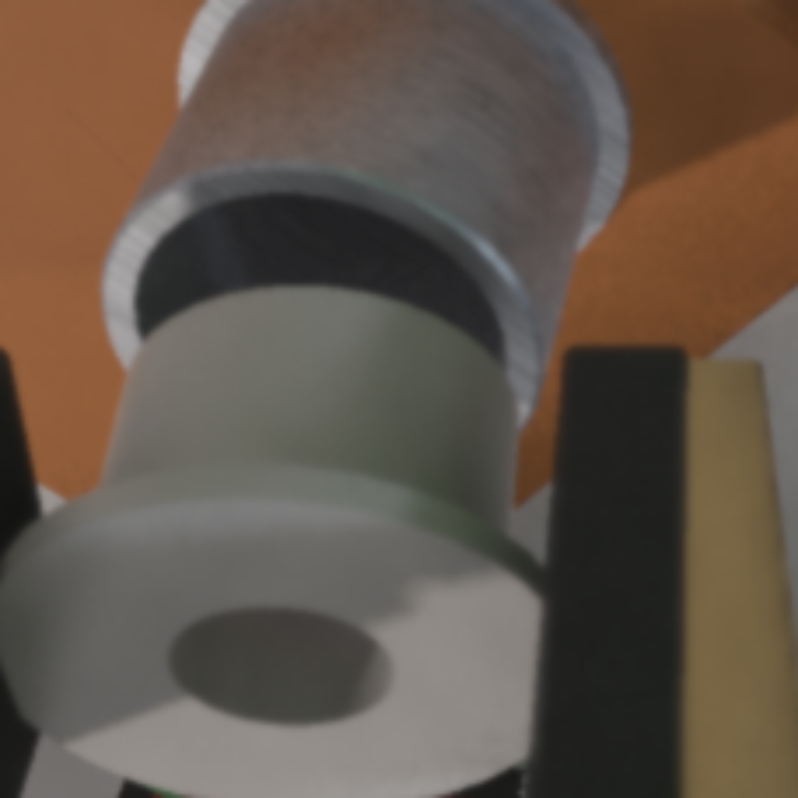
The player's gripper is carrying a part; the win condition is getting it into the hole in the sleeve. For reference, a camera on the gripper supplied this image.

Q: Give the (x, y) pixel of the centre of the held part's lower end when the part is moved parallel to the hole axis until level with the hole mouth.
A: (359, 312)

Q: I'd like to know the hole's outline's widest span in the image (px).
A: 384

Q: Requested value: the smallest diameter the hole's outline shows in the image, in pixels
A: 268

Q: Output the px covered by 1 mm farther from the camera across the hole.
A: 11.1

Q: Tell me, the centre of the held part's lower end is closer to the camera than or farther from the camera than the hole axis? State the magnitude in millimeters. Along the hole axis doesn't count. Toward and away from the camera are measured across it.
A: 3.5 mm closer

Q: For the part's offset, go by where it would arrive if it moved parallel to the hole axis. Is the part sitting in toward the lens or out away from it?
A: in

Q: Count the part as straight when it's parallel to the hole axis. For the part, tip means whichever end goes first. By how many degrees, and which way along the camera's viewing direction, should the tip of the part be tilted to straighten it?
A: 5° away from the camera

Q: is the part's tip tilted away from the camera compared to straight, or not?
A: no

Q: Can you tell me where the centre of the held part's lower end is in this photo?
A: (323, 412)

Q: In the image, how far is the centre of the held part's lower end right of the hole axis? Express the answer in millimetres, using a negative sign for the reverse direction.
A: 1.7

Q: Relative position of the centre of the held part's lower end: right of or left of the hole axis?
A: right

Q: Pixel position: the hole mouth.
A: (319, 340)

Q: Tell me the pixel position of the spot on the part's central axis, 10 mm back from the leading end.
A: (298, 562)

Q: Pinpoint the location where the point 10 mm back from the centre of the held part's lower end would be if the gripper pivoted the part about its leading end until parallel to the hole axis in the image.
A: (274, 545)

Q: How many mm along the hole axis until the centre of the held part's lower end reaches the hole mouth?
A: 8.4 mm

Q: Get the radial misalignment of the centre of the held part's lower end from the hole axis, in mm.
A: 3.9

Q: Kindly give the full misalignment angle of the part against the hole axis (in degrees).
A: 11
